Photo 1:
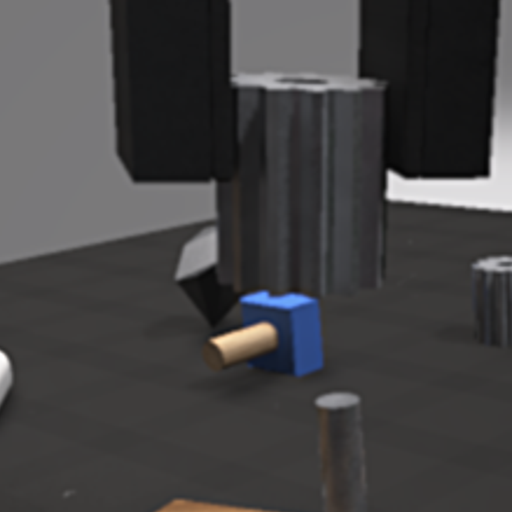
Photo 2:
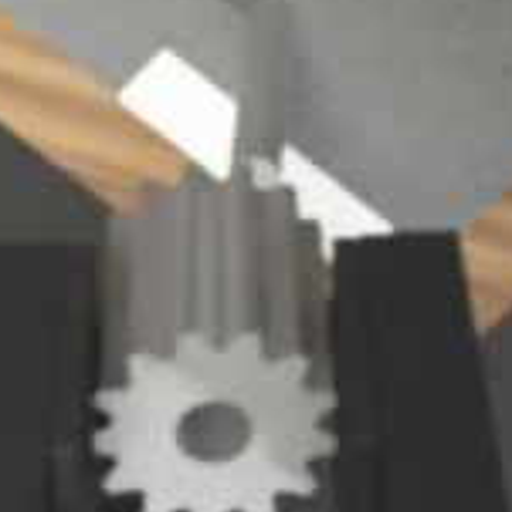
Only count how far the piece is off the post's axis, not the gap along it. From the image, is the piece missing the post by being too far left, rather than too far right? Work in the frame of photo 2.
Yes
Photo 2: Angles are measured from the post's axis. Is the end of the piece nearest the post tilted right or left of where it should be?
left
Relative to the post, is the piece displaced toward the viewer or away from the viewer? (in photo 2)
Toward the viewer
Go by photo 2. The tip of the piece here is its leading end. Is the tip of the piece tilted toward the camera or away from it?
toward
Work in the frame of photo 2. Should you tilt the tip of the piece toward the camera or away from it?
away
